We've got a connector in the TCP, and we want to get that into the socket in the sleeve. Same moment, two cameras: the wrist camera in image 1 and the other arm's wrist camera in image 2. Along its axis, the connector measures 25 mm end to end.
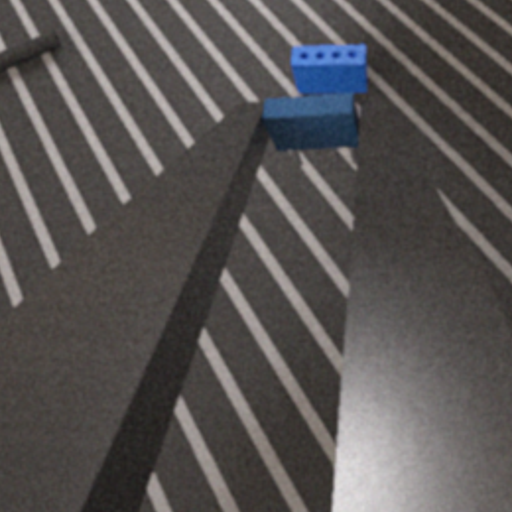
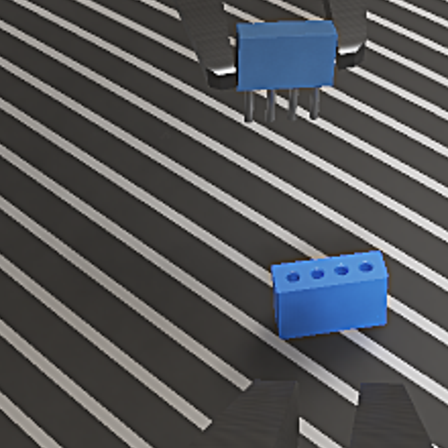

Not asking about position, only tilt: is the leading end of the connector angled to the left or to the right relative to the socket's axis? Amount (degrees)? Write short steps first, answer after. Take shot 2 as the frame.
Leading end at (280, 119)
20 mm back along its center line: (285, 47)
If it were straight, that would be at (277, 47)
The difference has a component of 7.6 px to the right
At about 4.58 px/mm, that's 7.6 / 4.58 = 1.7 mm
Its upper end leans asin(1.7 / 20) = 5° that way, so its leading end points to the left
Final answer: 5° left
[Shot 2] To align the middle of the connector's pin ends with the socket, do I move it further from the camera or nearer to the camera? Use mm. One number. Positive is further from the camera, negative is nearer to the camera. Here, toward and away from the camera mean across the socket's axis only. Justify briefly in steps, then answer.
Shot 2: leading end at (280, 119), socket at (329, 271)
Shot 1: leading end at (327, 162), socket at (328, 54)
Let g be the gap along the axis, d the offset away from shot 2's camera, and s the offset to the right in shot 2
s ≈ -9.5 mm
In shot 2 it looks 35.7 mm out along the axis: 0.69 g + 0.72 d + 0.02 s = 35.7
In shot 1 it looks -28.0 mm out along the axis: 0.68 g - 0.7 d + 0.23 s = -28.0
Solving: g = 6.7 mm, d = 43.4 mm
Final answer: -43.4
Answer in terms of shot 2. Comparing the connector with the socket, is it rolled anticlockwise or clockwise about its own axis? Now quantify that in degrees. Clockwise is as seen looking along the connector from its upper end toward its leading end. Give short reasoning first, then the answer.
Across its leading end, its midline runs from (244, 121) to (317, 117)
Matched to the socket, that would run from (244, 121) to (317, 117)
So it's rolled about 0°
Final answer: 0°
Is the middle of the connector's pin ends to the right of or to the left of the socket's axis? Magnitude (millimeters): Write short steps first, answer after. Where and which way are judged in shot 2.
Leading end at (280, 119), socket at (329, 271)
Gap along the axis ≈ 6.7 mm
Pushed straight in, it lands at (281, 141)
Its miss has a component of 43.3 px to the left
Scale that way ≈ 4.53 px/mm
Offset = 43.3 / 4.53 = 9.6 mm
Final answer: 9.6 mm left
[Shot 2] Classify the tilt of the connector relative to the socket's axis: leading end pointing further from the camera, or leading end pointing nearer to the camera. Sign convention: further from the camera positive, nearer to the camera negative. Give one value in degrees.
0
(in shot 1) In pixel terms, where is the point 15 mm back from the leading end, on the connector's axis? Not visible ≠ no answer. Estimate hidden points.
(315, 130)
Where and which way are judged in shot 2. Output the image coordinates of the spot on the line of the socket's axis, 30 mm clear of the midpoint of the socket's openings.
(328, 159)
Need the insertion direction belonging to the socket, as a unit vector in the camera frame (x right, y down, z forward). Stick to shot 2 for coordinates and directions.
[-0.04, 0.59, 0.81]
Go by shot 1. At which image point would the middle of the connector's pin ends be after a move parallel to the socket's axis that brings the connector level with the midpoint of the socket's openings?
(330, 175)
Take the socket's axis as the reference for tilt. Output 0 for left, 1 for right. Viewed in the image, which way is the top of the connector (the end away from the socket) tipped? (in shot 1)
0
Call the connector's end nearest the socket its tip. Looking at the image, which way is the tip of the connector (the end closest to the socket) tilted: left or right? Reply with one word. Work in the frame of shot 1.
right
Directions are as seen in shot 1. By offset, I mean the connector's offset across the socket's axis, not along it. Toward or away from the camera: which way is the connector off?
Toward the camera
